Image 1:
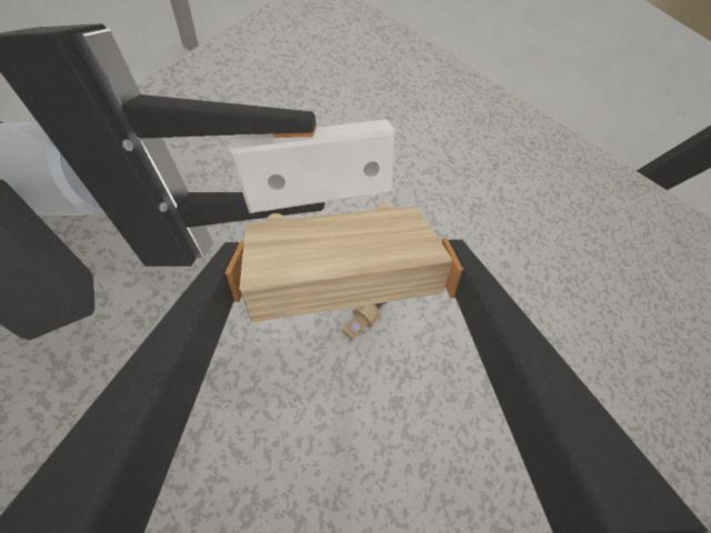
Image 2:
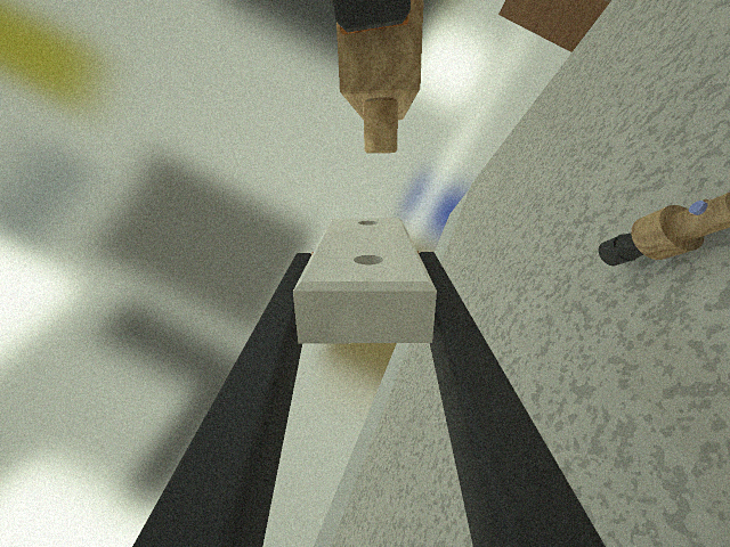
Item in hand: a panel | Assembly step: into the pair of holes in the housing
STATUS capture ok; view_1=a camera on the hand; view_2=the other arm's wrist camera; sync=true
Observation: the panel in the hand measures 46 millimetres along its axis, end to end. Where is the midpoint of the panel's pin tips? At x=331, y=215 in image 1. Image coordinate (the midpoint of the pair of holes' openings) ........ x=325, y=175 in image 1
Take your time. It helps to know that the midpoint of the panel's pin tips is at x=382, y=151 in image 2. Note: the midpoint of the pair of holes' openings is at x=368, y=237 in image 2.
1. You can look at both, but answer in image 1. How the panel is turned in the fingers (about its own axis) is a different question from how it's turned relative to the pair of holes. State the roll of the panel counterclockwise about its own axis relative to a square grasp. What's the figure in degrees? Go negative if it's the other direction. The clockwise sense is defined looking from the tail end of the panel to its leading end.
0
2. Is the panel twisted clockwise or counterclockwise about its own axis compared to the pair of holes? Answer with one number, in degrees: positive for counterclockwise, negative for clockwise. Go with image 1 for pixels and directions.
-3
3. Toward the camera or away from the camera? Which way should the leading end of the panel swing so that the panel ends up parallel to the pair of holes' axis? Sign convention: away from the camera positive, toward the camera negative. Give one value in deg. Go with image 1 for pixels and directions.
-1
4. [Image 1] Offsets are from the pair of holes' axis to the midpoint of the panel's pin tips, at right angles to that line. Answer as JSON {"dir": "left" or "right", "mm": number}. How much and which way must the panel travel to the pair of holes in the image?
{"dir": "right", "mm": 2}
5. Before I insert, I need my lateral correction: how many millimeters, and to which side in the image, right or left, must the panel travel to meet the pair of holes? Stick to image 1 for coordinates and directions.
2 mm, right
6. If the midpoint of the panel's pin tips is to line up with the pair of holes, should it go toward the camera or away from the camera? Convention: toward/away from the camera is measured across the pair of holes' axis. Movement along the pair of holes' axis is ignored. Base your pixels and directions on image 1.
Toward
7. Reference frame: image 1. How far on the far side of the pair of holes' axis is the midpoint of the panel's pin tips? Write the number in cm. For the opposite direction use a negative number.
0.4
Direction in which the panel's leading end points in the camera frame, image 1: [-0.21, -0.66, 0.72]
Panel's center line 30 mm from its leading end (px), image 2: x=381, y=35
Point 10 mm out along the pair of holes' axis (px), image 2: x=368, y=209
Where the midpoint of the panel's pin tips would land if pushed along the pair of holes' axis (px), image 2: x=381, y=238
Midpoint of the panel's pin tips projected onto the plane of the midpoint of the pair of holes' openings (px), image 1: x=322, y=184
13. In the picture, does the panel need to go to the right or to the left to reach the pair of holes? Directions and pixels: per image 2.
It needs to go to the left.
